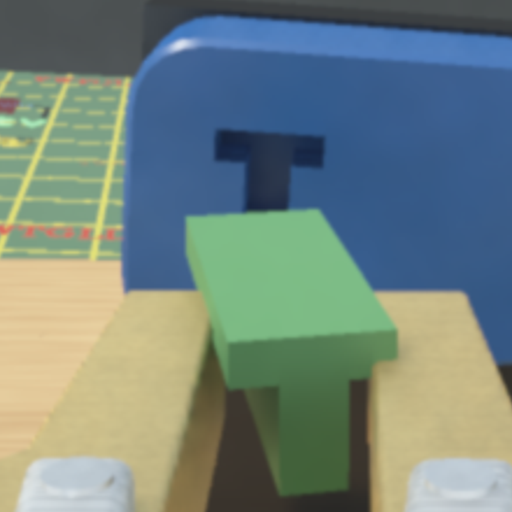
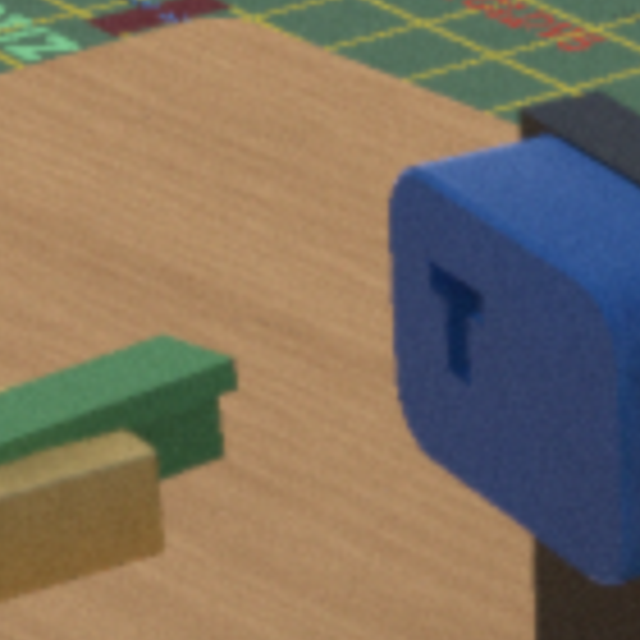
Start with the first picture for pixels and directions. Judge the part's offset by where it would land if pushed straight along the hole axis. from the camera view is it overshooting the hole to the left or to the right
to the right
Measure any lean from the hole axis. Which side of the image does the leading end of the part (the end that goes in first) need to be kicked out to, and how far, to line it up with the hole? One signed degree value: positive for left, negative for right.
-11.9°
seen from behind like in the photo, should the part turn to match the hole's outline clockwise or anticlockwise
clockwise
